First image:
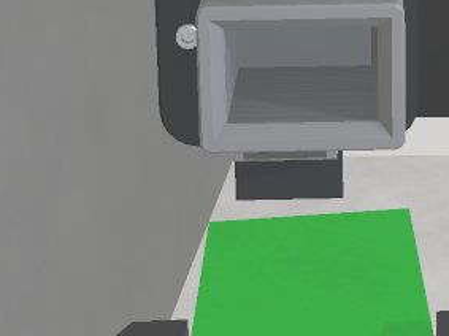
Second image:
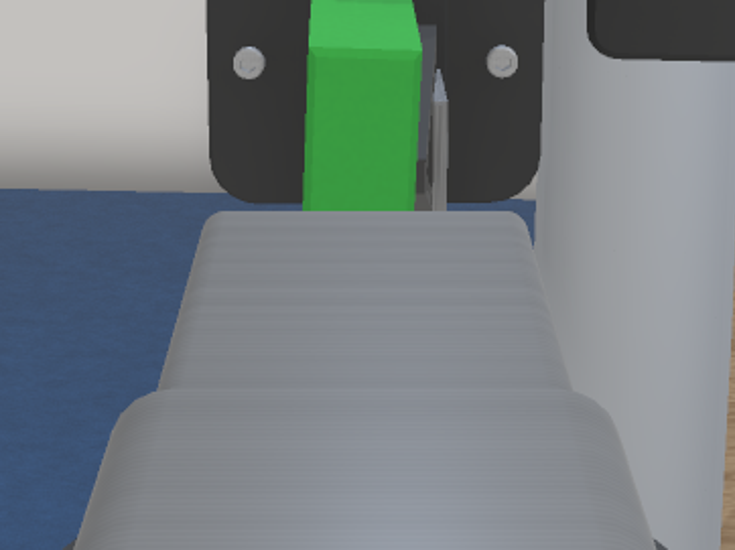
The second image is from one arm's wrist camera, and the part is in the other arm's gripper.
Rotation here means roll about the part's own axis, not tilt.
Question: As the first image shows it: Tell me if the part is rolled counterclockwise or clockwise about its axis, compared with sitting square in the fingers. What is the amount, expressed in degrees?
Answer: counterclockwise, 2°
